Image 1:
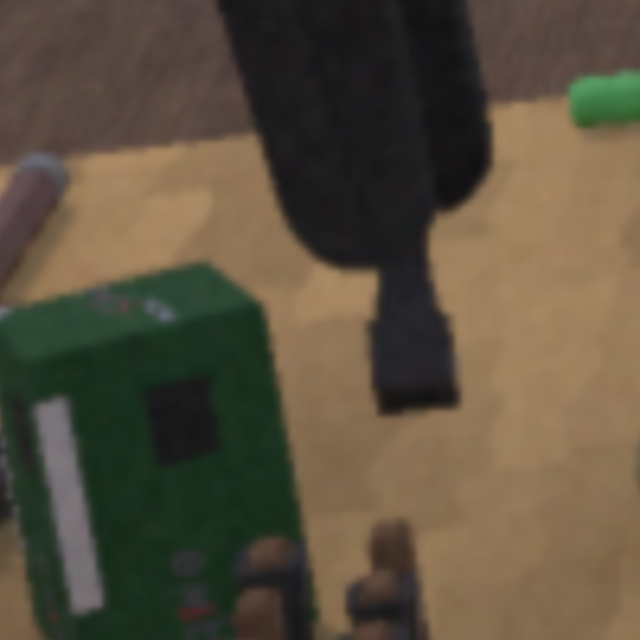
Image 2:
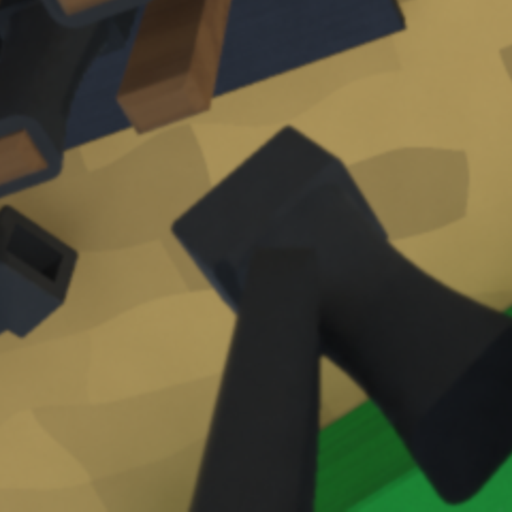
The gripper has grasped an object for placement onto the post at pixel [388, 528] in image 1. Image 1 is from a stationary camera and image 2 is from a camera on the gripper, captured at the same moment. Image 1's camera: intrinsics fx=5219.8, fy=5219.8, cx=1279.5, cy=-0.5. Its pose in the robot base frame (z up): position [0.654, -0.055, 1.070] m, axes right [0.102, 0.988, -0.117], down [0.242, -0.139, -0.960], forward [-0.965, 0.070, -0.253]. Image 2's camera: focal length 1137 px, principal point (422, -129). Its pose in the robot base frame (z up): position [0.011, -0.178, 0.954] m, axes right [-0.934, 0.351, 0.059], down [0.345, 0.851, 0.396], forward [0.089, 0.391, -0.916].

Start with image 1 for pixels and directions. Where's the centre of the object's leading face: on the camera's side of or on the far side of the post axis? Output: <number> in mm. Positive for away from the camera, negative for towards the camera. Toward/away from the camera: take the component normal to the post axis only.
7.9
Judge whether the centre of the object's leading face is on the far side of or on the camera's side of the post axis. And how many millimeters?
7.9 mm to the far side
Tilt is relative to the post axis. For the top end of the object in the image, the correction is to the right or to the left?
left
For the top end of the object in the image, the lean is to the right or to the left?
right
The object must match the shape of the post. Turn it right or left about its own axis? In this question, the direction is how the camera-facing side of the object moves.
left
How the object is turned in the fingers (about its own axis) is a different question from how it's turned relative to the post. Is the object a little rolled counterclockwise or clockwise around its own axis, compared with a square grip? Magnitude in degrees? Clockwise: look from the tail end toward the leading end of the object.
30° counterclockwise
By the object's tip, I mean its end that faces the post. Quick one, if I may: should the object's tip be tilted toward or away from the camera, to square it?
Away
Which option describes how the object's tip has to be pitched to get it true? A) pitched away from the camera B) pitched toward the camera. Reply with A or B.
A
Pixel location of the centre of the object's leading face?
(417, 398)
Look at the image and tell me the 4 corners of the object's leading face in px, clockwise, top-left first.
(371, 389), (456, 379), (461, 408), (378, 418)
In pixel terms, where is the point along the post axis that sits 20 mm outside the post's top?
(361, 372)
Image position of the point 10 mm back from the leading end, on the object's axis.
(409, 320)
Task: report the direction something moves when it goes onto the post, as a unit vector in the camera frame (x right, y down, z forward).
[0.12, 0.96, 0.25]
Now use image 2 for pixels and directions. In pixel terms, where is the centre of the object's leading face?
(256, 212)
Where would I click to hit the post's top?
(161, 109)
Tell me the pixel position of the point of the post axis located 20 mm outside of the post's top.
(123, 259)
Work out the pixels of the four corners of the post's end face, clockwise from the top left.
(127, 108), (182, 88), (195, 111), (141, 130)
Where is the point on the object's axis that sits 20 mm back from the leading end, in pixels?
(383, 321)
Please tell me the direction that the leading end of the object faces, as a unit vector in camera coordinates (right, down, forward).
[-0.57, -0.14, 0.81]
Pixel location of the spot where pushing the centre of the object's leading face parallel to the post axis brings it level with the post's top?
(266, 121)
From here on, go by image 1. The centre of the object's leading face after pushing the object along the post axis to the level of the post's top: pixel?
(434, 498)
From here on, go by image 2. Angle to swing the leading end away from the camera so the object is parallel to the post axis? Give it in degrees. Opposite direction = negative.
-20
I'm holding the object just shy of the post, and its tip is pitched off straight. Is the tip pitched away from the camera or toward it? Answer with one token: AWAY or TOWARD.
AWAY
